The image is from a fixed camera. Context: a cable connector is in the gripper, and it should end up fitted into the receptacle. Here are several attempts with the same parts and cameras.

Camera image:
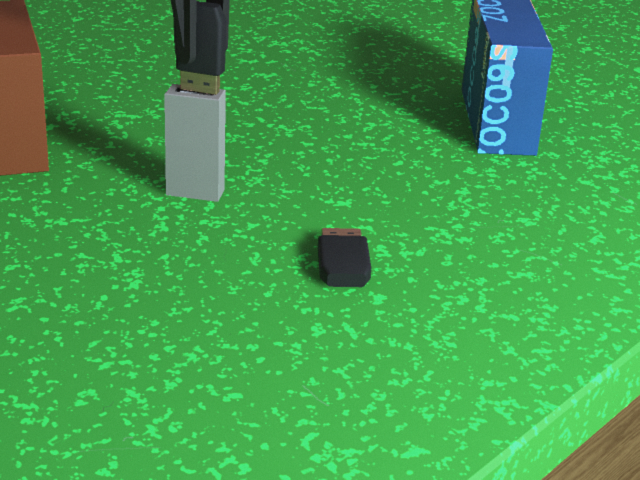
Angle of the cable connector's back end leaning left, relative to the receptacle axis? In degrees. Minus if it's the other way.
-1
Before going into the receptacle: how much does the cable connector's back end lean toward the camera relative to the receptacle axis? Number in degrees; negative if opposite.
-3
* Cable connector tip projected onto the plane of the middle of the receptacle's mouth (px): (200, 92)

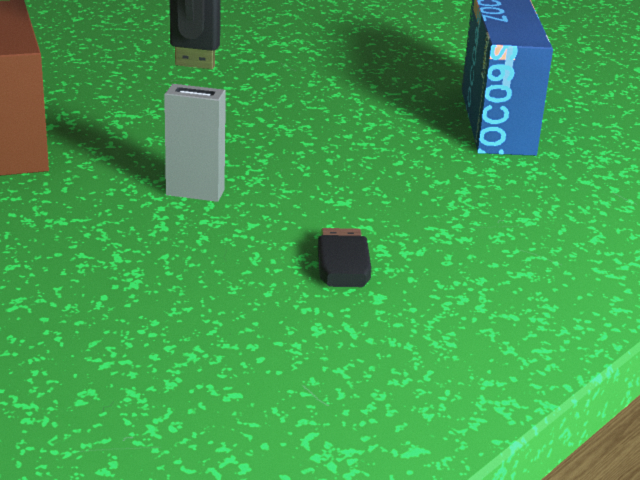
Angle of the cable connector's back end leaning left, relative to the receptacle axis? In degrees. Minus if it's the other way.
0
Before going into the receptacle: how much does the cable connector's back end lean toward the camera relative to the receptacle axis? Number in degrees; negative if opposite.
0
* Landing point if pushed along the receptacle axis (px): (195, 91)

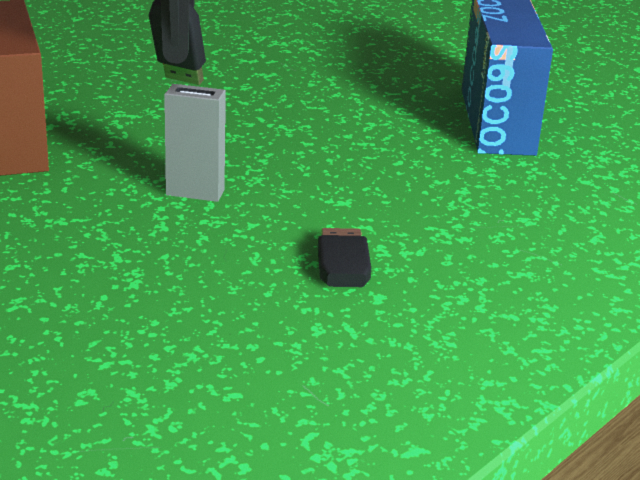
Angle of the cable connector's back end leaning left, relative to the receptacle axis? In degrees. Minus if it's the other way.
8
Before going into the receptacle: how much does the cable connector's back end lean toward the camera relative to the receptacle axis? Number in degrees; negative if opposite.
15
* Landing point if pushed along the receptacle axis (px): (184, 95)

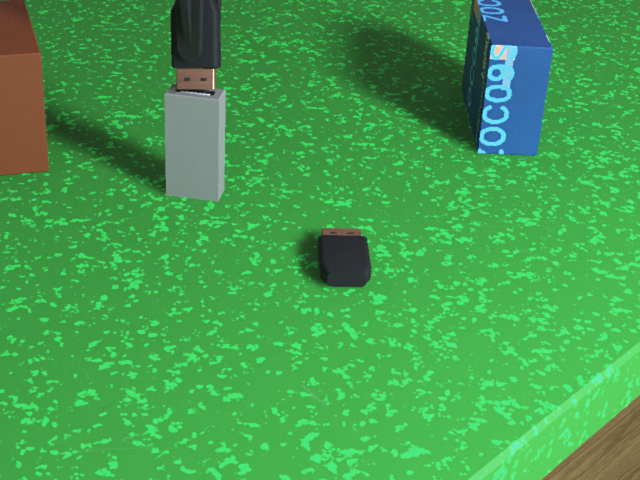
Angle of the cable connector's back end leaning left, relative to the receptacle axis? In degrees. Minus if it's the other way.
1
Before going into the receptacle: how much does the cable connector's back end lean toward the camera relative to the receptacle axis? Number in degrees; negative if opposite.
-19
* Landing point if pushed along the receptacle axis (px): (196, 94)

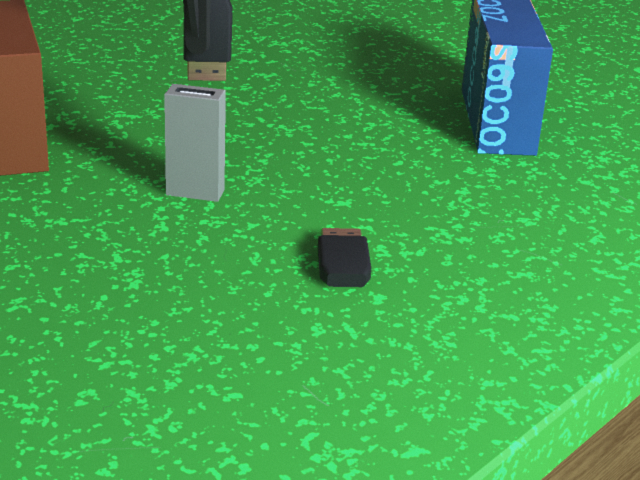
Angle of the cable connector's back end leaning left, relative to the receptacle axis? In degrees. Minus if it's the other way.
-1
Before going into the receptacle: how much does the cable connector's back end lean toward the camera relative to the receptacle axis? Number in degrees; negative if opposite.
-4
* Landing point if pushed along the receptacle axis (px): (206, 83)

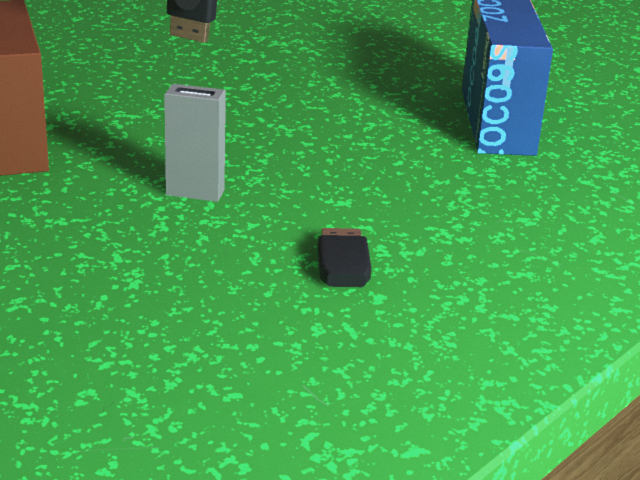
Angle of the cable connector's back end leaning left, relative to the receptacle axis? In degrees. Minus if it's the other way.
-5
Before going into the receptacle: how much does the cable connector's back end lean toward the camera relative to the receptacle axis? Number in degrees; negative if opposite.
-5
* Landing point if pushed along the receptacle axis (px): (189, 88)

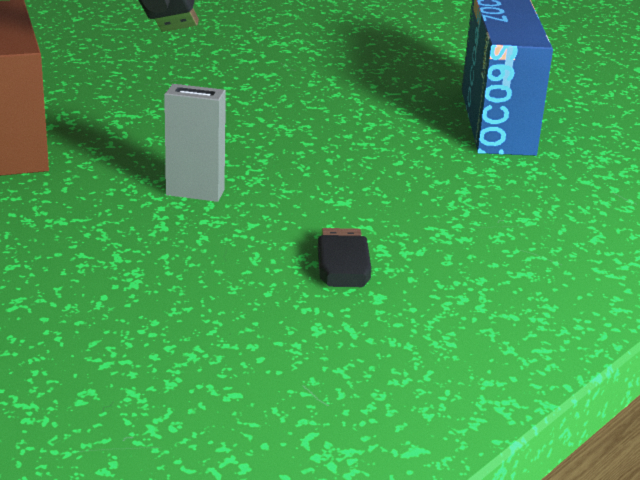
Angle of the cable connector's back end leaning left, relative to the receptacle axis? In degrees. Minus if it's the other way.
23
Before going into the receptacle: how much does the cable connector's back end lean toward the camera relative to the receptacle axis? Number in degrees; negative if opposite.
18
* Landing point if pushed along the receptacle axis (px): (180, 89)

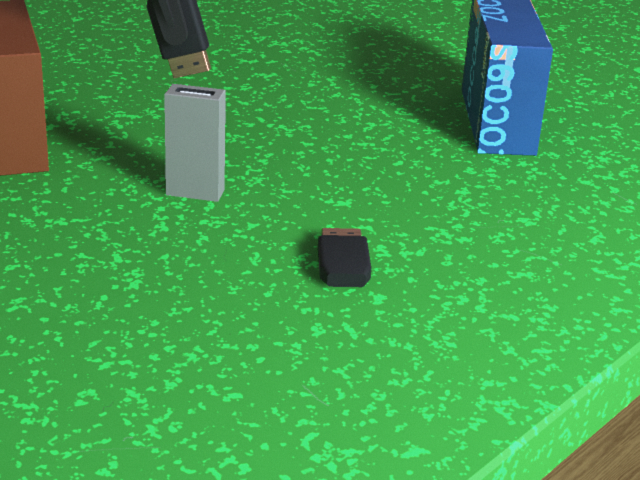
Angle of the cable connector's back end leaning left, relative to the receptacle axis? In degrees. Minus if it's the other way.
16
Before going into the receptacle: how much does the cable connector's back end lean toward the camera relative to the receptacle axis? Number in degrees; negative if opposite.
-11
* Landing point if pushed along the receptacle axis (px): (192, 88)
